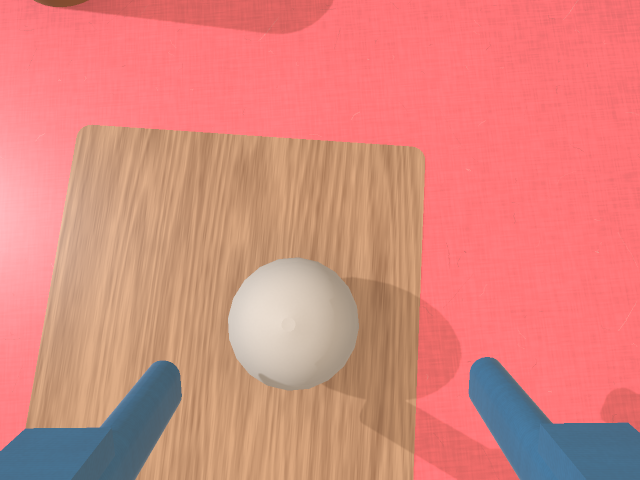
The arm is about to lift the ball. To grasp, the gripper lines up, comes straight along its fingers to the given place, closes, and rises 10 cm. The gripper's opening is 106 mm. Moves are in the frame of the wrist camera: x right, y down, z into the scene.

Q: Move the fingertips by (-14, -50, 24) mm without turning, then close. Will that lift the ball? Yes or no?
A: No

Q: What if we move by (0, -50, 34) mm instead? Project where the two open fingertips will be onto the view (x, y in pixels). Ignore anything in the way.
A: (206, 247) and (441, 244)
